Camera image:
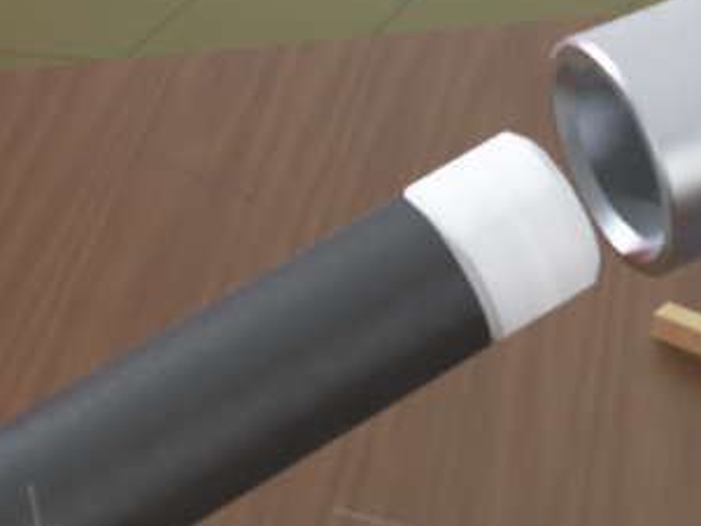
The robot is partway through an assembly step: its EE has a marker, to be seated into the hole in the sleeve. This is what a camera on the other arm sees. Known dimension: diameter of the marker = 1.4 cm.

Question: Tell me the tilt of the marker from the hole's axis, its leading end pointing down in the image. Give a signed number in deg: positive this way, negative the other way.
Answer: -8

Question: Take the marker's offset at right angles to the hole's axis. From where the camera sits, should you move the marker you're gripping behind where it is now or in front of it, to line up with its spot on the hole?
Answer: In front

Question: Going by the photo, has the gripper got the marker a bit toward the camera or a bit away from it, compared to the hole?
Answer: A bit away from the camera, 1.9 mm.

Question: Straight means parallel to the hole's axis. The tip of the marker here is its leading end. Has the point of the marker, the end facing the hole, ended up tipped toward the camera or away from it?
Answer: Toward the camera

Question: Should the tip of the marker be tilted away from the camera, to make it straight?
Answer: Yes

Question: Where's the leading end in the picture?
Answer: (557, 204)

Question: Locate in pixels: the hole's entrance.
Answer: (607, 161)

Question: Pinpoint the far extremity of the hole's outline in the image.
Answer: (578, 174)

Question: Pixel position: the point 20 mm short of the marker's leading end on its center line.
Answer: (347, 328)

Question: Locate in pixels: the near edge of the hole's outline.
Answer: (639, 148)

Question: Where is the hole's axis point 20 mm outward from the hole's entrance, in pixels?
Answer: (386, 251)

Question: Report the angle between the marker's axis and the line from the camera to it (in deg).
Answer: 75

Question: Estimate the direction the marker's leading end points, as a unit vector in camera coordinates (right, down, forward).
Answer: [0.80, -0.54, 0.27]

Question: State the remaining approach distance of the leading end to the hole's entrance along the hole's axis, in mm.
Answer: 4.7 mm

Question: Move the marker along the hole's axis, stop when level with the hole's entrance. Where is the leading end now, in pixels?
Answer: (607, 183)

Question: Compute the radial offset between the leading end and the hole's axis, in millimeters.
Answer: 2.5
